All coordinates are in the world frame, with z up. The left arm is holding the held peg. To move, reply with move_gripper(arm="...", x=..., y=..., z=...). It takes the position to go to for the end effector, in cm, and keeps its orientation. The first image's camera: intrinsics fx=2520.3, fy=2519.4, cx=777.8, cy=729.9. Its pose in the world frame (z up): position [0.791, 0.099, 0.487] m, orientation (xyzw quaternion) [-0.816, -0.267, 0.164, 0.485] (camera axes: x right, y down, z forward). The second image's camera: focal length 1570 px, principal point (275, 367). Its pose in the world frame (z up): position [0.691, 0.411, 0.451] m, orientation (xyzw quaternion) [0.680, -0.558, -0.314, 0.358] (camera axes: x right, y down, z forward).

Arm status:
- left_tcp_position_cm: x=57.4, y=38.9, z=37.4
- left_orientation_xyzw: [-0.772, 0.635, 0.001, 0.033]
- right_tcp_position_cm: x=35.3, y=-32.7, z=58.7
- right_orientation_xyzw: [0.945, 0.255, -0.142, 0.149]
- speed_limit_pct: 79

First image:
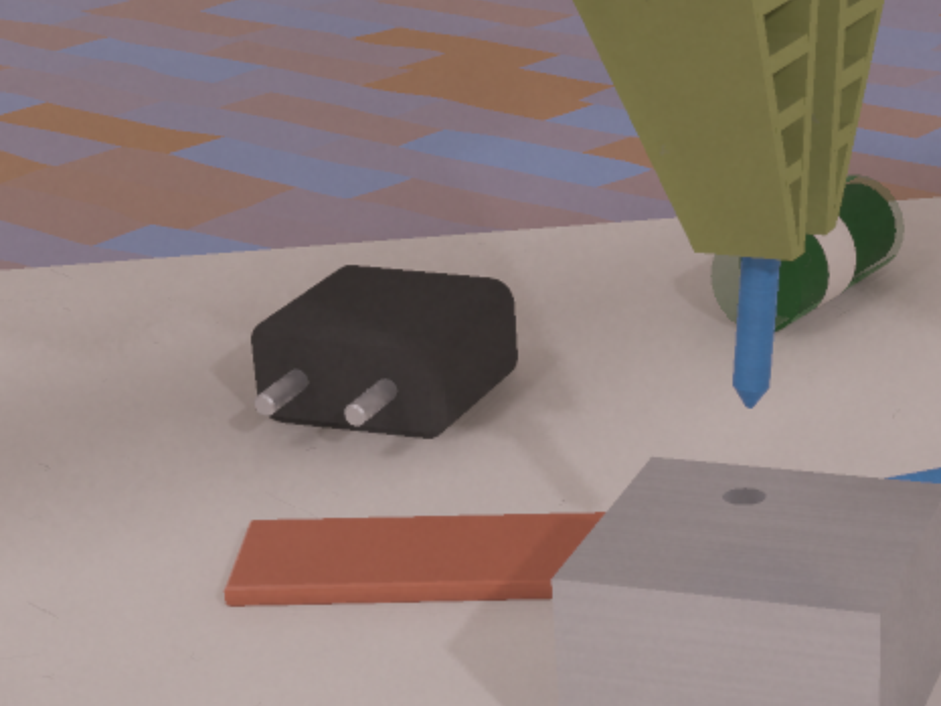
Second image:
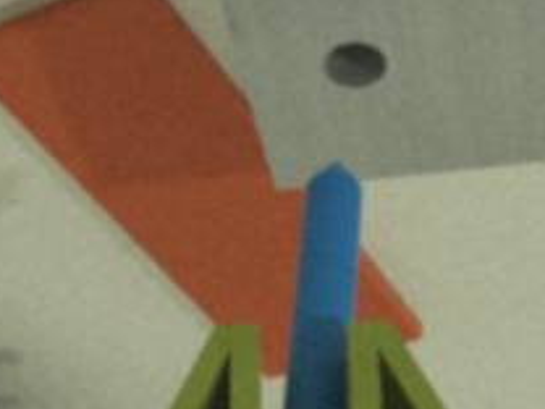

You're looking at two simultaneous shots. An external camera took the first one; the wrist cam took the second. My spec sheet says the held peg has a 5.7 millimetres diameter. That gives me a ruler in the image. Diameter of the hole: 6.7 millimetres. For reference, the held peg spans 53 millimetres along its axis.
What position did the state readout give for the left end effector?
x=57.4, y=38.9, z=37.4
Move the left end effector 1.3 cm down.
move_gripper(arm="left", x=57.4, y=38.9, z=36.1)
